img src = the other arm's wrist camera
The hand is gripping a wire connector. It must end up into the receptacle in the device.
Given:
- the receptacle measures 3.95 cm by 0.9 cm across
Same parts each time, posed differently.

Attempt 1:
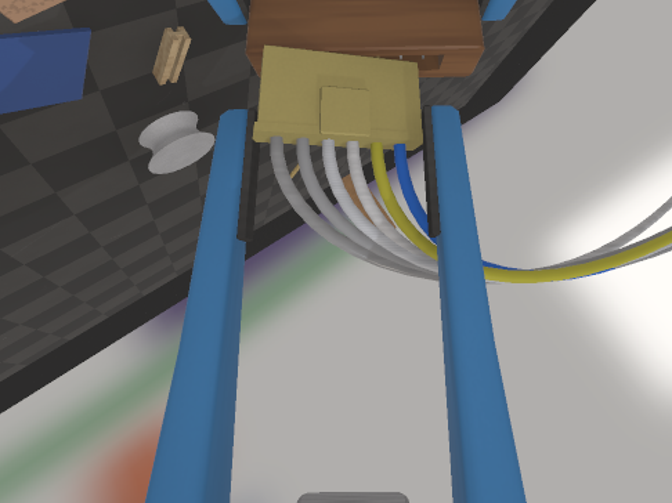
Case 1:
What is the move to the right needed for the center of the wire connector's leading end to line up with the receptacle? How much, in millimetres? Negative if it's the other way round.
6.8
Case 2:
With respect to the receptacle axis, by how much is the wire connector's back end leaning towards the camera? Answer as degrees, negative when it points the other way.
0
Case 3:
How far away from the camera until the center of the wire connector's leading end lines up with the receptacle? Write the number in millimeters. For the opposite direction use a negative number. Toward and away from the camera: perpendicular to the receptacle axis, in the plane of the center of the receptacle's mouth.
2.7
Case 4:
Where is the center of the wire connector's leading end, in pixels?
(340, 60)

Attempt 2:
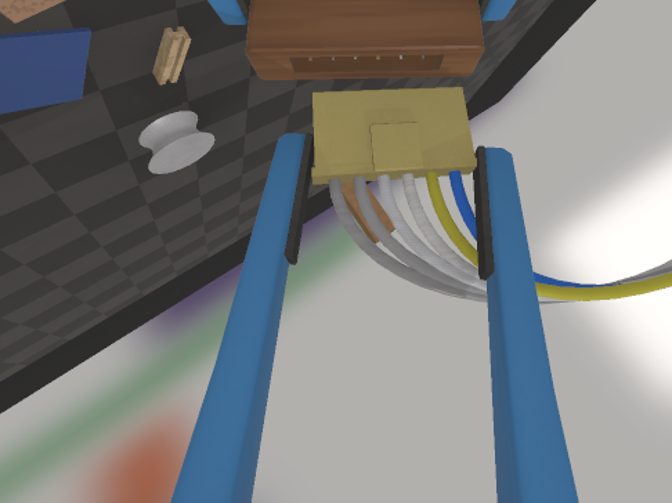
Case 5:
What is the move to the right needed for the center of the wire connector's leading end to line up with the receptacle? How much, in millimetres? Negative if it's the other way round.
-5.0
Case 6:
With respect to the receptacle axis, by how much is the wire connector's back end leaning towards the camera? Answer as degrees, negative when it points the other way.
1
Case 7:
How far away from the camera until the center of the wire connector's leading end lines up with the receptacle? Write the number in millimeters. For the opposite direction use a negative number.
-3.7
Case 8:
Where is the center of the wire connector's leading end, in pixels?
(386, 95)

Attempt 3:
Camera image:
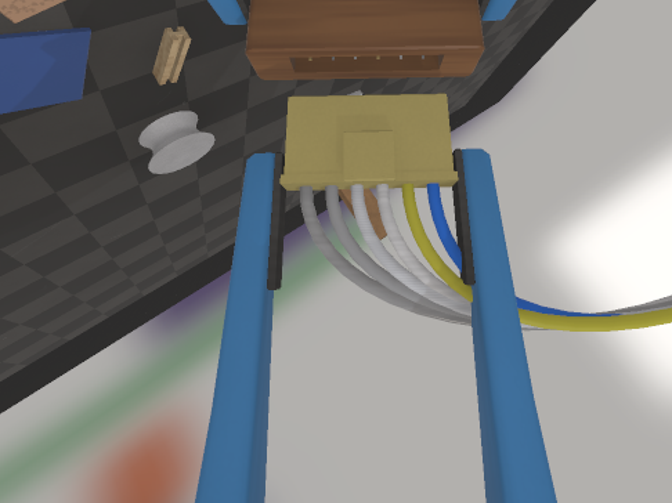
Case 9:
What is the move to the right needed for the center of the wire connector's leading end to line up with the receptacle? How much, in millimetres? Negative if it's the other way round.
0.0
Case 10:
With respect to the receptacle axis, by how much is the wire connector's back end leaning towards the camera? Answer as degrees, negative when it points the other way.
0
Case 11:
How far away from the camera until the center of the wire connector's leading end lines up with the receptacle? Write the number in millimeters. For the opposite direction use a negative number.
0.0
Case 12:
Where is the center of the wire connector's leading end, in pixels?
(367, 100)

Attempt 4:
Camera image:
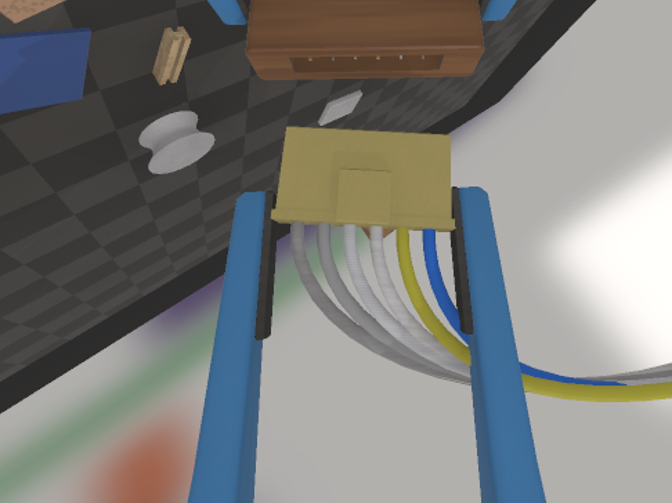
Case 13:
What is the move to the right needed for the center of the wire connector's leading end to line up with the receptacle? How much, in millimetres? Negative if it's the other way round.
0.0
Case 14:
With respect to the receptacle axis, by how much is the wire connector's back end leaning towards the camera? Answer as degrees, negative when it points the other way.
0
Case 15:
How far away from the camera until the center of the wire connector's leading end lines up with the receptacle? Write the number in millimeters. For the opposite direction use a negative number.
0.3
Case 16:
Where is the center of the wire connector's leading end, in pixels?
(368, 135)

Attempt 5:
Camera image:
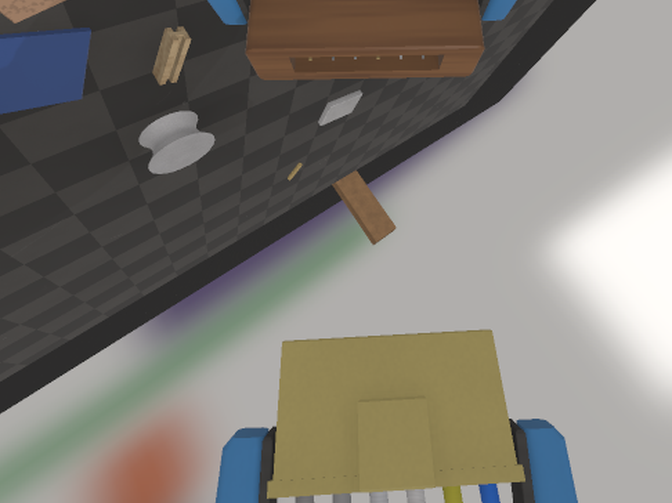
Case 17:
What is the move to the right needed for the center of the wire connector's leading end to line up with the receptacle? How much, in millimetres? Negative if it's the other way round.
-3.0
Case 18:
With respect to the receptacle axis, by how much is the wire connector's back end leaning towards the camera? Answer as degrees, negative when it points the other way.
14
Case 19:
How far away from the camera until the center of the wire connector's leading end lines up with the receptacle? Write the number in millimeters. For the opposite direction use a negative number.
8.1
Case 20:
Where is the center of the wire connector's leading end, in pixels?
(387, 338)

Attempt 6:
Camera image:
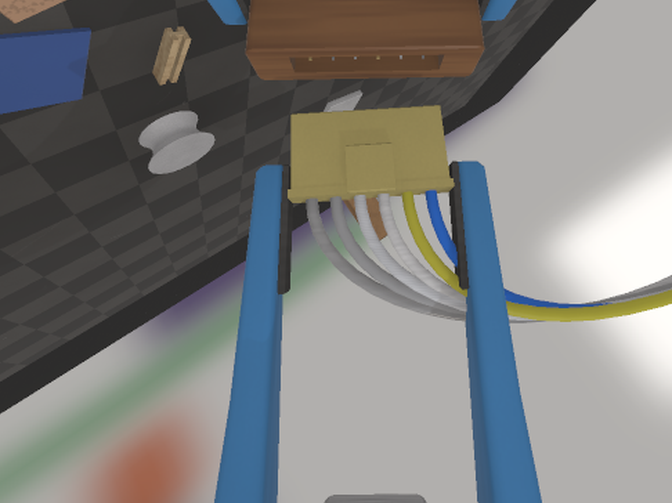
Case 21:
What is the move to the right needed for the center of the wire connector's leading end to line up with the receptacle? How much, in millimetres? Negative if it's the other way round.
0.6
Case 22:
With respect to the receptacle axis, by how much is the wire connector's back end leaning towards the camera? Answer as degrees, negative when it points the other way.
0
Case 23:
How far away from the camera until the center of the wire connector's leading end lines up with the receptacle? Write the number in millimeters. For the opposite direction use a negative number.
-7.5
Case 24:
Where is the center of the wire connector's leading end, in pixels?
(365, 114)
